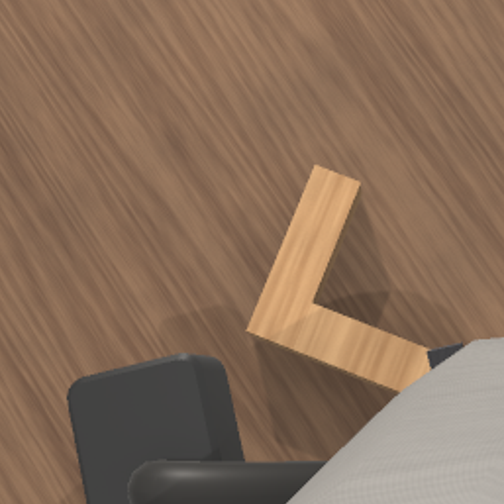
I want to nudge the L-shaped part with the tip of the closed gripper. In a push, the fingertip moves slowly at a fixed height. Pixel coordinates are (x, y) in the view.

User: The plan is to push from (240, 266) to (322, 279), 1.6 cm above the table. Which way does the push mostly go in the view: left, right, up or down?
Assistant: right

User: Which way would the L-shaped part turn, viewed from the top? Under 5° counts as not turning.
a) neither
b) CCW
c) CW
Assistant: c
